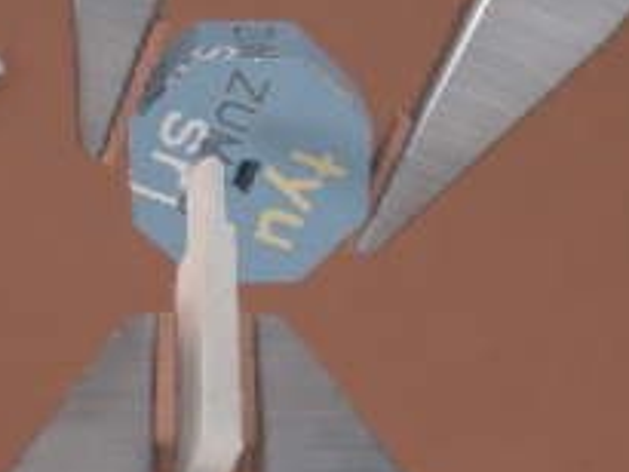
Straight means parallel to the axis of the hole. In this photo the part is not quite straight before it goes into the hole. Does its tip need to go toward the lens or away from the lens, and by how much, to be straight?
Away from the lens, 7°
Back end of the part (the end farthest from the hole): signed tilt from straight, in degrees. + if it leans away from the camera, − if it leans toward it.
7°
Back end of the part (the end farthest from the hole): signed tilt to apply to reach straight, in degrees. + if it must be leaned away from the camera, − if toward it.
-7°
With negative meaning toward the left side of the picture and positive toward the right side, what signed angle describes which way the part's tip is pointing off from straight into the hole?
+3°
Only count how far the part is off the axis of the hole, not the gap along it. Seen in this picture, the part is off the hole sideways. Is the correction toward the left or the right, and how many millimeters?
Toward the right, 4.7 mm
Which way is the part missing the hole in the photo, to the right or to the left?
It's missing it to the left.
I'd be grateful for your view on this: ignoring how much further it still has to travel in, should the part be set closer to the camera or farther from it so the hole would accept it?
farther
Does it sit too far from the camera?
No.
